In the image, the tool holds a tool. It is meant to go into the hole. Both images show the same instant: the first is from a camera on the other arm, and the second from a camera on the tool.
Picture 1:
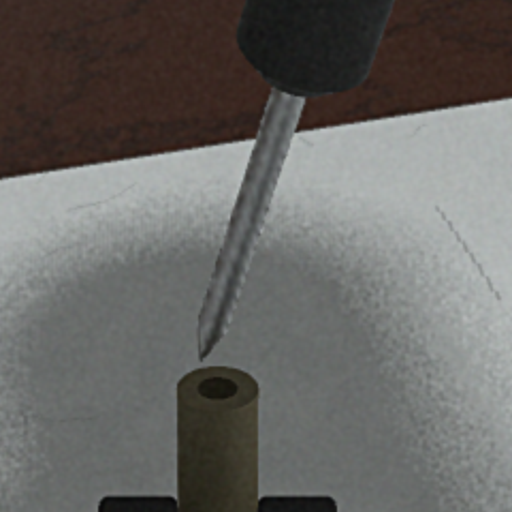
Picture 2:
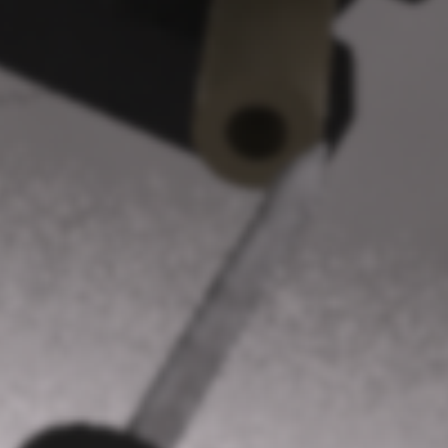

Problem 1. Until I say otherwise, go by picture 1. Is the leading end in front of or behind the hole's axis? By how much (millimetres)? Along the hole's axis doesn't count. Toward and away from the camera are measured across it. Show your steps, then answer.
Picture 1: leading end at [200, 360], hole at [217, 388]
Picture 2: leading end at [324, 144], hole at [256, 132]
Let g be the gap along the axis, d the offset away from picture 1's camera, and s the offset to the right in picture 1
s ≈ -1.3 mm
In picture 1 it looks 2.1 mm out along the axis: 0.84 g + 0.55 d = 2.1
In picture 2 it looks 3.3 mm across the axis (right is positive): 0.94 d - 0.35 s = 3.3
Solving: g = 0.5 mm, d = 3.0 mm
Answer: 3.0 mm behind
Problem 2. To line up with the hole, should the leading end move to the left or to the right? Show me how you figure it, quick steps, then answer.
Leading end at [200, 360], hole at [217, 388]
Gap along the axis ≈ 0.6 mm
Pushed straight in, it lands at [200, 366]
Its miss has a component of 16.7 px to the left
Scale that way ≈ 13.19 px/mm
Offset = 16.7 / 13.19 = 1.3 mm
Answer: Right
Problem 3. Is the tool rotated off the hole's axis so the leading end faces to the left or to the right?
Left
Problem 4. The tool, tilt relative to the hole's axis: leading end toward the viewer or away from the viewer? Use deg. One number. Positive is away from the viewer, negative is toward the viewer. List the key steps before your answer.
If it were straight, the tool would be seen about 58° from end-on
It's seen about 48° from end-on
Its back end leans 58 - 48 = 10° toward the viewer, so its leading end points away from the viewer
Answer: +10
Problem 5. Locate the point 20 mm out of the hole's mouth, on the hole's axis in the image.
[217, 151]
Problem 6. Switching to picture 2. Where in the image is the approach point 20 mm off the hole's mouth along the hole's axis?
[229, 331]
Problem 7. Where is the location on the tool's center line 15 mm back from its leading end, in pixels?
[219, 320]
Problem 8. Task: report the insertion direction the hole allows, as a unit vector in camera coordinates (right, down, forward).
[0.15, -0.50, 0.86]
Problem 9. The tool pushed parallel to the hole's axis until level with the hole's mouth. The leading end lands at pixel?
[324, 139]
